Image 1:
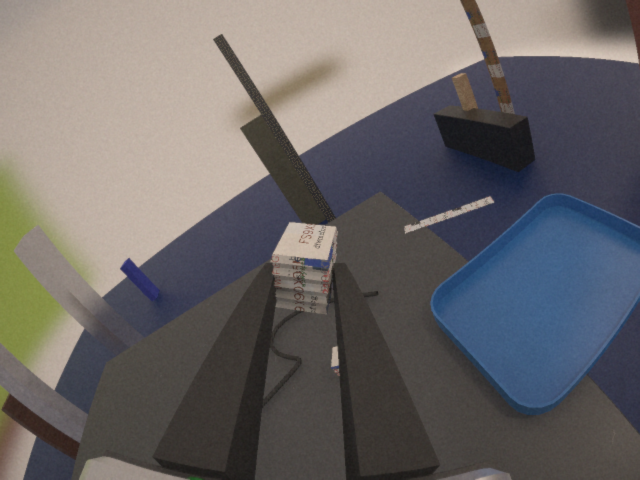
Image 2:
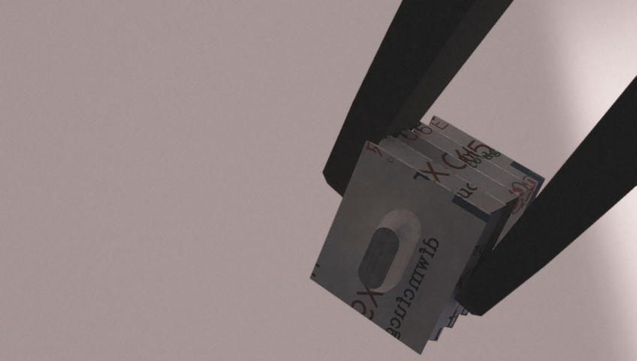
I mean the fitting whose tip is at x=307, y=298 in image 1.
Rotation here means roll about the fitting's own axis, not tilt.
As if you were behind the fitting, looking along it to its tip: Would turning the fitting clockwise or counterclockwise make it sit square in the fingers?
Counterclockwise

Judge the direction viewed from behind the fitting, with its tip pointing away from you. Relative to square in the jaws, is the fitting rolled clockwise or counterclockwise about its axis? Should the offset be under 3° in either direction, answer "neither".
Clockwise

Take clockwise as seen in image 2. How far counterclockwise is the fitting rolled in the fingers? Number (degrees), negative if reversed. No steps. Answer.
+11
